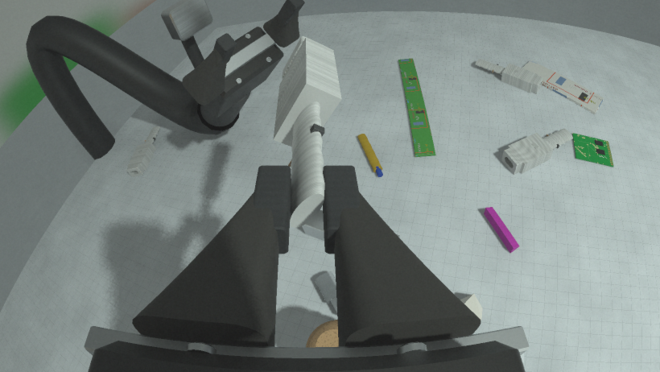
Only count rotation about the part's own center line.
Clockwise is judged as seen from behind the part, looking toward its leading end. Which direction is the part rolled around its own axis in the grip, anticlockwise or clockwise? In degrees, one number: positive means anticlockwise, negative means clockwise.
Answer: -27
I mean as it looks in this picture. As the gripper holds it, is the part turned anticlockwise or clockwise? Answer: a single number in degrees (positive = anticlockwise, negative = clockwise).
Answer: -27
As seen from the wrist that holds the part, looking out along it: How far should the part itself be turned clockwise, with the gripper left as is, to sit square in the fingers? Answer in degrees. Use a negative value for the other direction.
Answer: -27
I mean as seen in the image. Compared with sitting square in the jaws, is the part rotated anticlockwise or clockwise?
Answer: Clockwise
